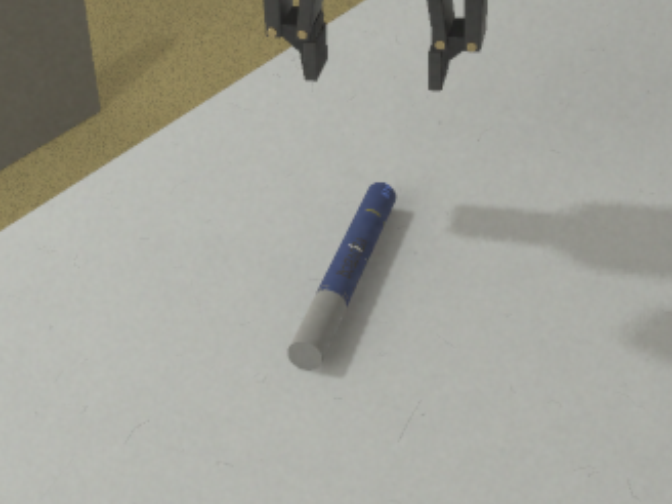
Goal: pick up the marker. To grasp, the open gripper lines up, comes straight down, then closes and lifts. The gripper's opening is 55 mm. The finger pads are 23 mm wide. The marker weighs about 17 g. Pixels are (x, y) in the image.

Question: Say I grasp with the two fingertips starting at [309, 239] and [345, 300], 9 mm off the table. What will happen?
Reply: A finger hits the marker on the way in.
